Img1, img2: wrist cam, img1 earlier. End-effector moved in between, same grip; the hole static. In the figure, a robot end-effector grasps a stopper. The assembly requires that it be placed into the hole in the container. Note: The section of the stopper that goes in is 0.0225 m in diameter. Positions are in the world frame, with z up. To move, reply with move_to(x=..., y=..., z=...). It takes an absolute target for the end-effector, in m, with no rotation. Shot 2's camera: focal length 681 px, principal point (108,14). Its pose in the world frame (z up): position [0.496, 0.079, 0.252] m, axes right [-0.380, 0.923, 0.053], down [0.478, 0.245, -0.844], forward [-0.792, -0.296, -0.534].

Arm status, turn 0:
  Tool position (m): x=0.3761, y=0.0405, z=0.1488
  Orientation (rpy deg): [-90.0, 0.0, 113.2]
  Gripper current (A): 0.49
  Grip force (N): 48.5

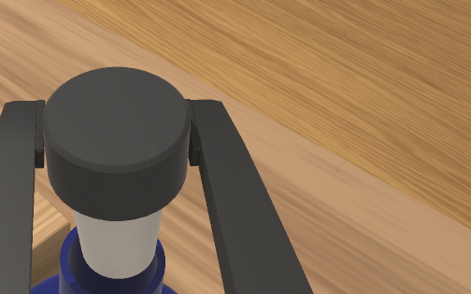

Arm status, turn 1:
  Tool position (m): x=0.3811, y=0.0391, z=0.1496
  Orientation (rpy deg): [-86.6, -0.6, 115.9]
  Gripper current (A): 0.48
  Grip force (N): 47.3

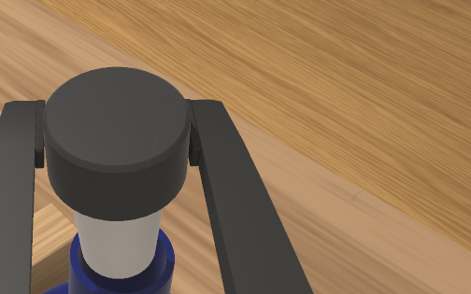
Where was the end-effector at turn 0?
x=0.3761, y=0.0405, z=0.1488
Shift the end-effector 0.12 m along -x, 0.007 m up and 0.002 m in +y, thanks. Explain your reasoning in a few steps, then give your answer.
Now at x=0.3811, y=0.0391, z=0.1496
Move by x=-0.1200, y=0.0020, z=0.0070
x: 0.3811 - 0.1200 = 0.2611
y: 0.0391 + 0.0020 = 0.0411
z: 0.1496 + 0.0070 = 0.1566
=> move_to(x=0.2611, y=0.0411, z=0.1566)
